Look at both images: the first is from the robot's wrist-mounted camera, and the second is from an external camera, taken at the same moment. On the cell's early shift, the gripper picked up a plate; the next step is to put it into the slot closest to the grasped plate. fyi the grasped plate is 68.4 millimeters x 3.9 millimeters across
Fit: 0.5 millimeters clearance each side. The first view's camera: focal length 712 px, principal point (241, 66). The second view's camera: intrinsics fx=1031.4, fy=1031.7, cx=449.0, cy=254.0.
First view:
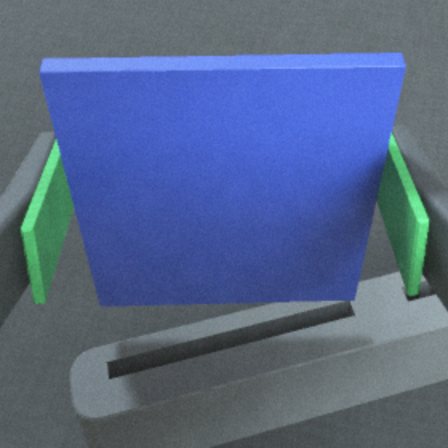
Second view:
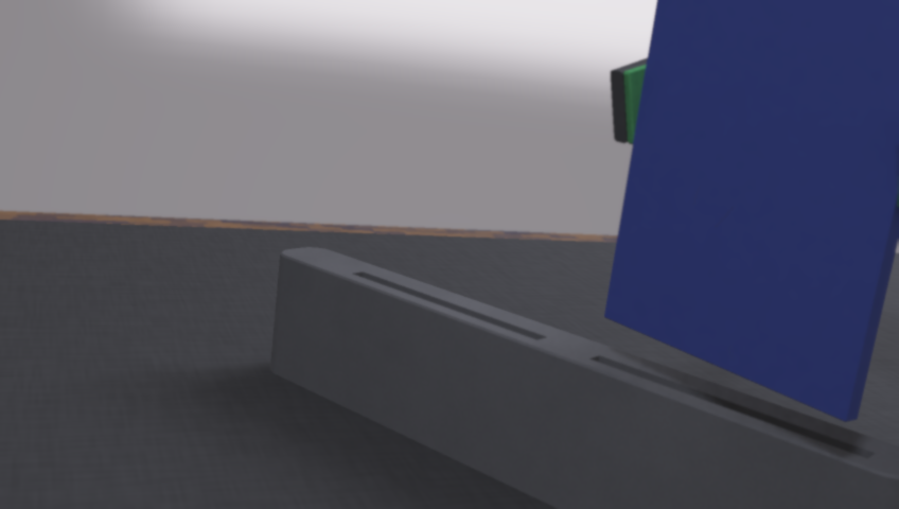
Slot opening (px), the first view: (234, 338)
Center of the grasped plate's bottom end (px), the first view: (227, 297)
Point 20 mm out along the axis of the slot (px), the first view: (234, 300)
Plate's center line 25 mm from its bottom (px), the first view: (226, 245)
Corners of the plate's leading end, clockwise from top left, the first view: (101, 293), (352, 287), (354, 300), (100, 307)
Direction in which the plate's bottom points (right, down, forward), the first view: [0.00, 0.73, 0.68]
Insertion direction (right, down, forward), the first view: [0.00, 0.74, 0.68]
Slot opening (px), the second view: (720, 402)
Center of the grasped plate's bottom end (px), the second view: (716, 363)
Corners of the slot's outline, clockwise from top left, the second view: (588, 358), (599, 355), (875, 453), (867, 458)
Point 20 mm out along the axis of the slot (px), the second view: (736, 319)
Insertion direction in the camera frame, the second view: [-0.12, 0.97, 0.23]
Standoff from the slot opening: 10.7 mm
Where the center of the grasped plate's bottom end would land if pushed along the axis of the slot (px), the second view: (708, 408)
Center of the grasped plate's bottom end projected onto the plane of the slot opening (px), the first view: (228, 317)
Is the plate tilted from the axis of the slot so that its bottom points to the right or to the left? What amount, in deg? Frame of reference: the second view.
0.3° left
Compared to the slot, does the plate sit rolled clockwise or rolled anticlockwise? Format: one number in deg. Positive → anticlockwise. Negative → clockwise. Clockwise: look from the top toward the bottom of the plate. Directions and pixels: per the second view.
-13.6
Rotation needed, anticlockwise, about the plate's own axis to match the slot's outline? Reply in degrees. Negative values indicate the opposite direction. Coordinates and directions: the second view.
13.6
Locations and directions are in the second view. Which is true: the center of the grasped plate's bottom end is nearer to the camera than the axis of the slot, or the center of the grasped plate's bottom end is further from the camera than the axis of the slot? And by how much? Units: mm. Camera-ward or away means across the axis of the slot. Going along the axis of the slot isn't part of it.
5.9 mm nearer
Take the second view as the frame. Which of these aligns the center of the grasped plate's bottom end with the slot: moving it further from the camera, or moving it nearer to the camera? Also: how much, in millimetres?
5.9 mm further
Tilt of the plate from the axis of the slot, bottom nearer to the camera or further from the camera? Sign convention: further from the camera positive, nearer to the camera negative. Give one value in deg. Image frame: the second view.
-0.2
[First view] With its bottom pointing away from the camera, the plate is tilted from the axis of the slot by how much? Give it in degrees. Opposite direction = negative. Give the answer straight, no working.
0.3
